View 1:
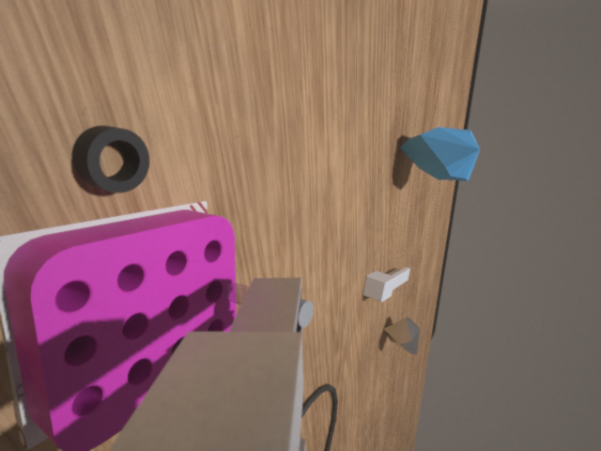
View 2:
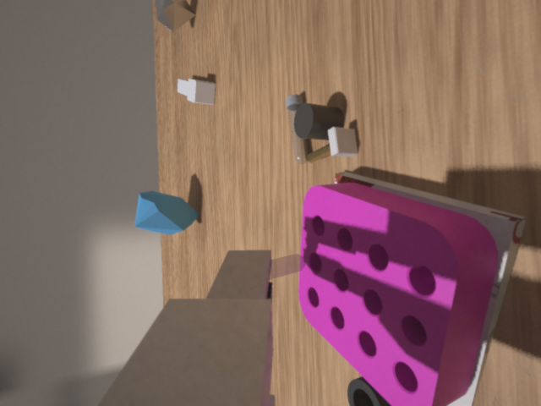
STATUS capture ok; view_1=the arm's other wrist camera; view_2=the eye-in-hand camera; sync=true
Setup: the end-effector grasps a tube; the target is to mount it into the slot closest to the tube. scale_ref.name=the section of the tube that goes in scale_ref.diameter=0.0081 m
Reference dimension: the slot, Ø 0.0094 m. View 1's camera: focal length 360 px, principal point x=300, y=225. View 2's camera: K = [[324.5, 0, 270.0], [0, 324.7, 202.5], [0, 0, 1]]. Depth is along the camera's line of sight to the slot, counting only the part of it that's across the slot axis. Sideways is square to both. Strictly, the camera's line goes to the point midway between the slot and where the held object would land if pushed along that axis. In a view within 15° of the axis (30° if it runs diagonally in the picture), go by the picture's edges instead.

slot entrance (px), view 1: x=215, y=291
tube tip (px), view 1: x=228, y=290
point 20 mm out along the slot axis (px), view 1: x=250, y=305
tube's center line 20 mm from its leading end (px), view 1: x=264, y=301
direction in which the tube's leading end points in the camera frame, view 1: [-0.82, -0.12, 0.55]
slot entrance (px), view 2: x=314, y=262
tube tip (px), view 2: x=303, y=261
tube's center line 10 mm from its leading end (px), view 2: x=285, y=265
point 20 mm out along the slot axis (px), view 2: x=276, y=271
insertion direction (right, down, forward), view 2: [0.89, -0.10, 0.45]
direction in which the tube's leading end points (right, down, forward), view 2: [0.89, -0.14, 0.44]
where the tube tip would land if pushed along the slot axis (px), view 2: x=309, y=259
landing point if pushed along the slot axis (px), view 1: x=222, y=288

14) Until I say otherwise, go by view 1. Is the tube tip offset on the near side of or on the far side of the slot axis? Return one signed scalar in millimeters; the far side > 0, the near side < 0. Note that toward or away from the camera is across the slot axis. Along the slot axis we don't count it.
3

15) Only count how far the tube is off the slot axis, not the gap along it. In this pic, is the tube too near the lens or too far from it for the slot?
Too far

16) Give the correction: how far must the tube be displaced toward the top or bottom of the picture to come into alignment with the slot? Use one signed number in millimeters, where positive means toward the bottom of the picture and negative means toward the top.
+2 mm

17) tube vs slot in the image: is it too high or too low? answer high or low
high

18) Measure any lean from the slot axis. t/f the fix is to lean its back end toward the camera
false

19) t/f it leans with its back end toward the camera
true

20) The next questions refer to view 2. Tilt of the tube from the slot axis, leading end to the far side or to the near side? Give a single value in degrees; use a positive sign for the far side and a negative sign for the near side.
-1
